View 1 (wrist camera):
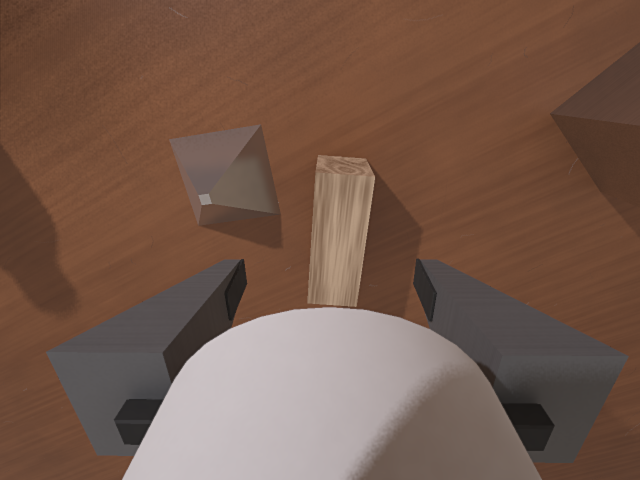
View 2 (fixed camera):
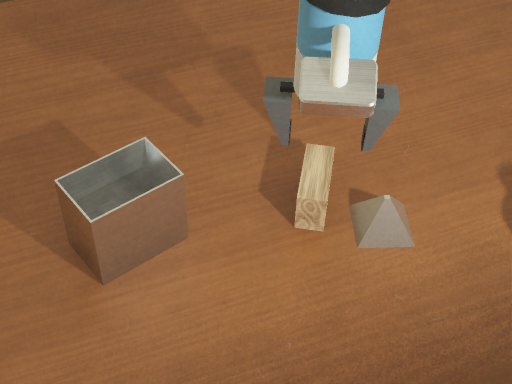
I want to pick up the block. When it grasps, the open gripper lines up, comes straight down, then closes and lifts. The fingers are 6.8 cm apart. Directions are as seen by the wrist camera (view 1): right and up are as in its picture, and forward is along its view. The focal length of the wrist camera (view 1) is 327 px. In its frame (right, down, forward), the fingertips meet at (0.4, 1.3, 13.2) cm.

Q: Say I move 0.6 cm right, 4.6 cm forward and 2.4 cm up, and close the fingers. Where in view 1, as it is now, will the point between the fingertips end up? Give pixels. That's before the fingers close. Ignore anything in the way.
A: (338, 219)

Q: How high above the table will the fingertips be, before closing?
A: 4.2 cm

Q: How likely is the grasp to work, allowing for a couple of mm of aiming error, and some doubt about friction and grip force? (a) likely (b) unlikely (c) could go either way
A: c
